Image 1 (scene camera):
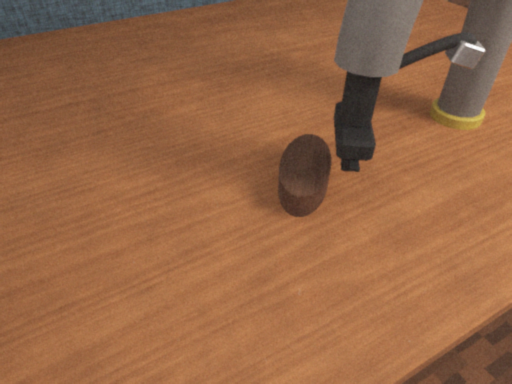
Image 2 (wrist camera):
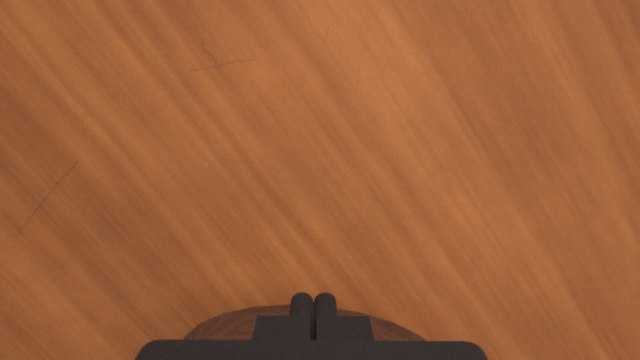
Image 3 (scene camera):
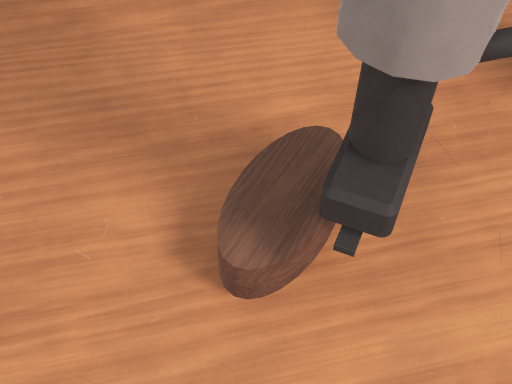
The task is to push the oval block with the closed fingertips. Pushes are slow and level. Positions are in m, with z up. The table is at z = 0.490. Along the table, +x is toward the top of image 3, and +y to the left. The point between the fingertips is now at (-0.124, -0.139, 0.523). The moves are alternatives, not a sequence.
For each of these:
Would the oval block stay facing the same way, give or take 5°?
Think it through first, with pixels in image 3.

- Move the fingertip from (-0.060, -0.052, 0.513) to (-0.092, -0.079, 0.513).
Center of mass: (284, 207)
Path: (238, 160) to (273, 191)
Looking along the push, its line passes 0.001 m left of the center of mass.
That leaves almost no lever to turn it.
Answer: Yes

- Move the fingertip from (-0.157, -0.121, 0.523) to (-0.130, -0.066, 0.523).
Center of mass: (284, 207)
Path: (340, 258) to (256, 225)
Looking along the push, its line passes 0.034 m left of the center of mass.
Pushing on the left turns it clockwise.
Answer: No

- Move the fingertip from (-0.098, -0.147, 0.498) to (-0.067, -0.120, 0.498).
Center of mass: (284, 207)
Path: (363, 212) to (325, 180)
Looking along the push, its line passes 0.049 m right of the center of mass.
Pushing on the right turns it counterclockwise.
Answer: No

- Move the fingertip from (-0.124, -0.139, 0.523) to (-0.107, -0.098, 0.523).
Center of mass: (284, 207)
Path: (362, 218) to (302, 199)
Looking along the push, its line passes 0.001 m right of the center of mass.
That leaves almost no lever to turn it.
Answer: Yes

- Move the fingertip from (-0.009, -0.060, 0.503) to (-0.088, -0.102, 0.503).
Center of mass: (284, 207)
Path: (249, 122) to (303, 196)
Looking along the push, its line passes 0.021 m left of the center of mass.
Pushing on the left turns it clockwise.
Answer: No

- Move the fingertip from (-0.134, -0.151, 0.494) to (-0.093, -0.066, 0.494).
Center of mass: (284, 207)
Path: (373, 254) to (256, 208)
The line of the push goes through the center of mass.
That leaves almost no lever to turn it.
Answer: Yes
